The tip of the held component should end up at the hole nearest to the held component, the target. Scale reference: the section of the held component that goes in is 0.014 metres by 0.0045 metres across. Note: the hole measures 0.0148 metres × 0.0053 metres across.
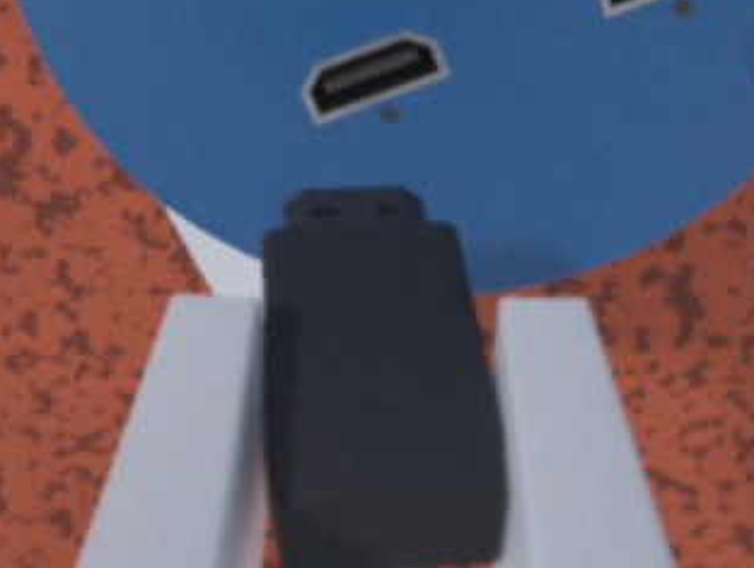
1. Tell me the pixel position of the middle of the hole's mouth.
(371, 74)
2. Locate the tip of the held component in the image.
(352, 203)
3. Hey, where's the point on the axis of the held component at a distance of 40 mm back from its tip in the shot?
(392, 531)
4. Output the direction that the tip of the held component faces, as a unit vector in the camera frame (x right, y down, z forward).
[-0.09, -0.58, 0.81]
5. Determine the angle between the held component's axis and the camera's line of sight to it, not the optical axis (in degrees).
36°
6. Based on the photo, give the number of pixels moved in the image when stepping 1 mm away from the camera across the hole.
8.1
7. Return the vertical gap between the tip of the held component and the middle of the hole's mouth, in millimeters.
20 mm
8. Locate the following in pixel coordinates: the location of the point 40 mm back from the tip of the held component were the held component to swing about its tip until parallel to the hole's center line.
(365, 496)
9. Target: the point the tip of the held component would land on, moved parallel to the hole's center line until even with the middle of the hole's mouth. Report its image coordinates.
(349, 115)
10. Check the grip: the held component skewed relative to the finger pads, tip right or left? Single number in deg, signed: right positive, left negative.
-5
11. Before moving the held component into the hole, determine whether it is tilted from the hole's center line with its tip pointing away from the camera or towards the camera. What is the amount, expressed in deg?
Towards, 6°
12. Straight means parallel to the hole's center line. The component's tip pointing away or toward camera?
toward
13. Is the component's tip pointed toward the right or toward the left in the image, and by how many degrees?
Toward the left, 3°
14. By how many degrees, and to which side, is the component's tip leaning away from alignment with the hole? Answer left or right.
3 degrees, left
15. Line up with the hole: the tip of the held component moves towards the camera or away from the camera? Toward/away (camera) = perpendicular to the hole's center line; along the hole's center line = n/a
Towards
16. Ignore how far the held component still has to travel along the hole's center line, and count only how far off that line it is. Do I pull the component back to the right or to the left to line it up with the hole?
right
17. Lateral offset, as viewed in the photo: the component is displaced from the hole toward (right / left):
Left
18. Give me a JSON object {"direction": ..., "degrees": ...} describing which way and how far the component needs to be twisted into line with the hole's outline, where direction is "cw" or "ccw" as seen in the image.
{"direction": "ccw", "degrees": 22}
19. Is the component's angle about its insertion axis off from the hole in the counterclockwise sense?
No.
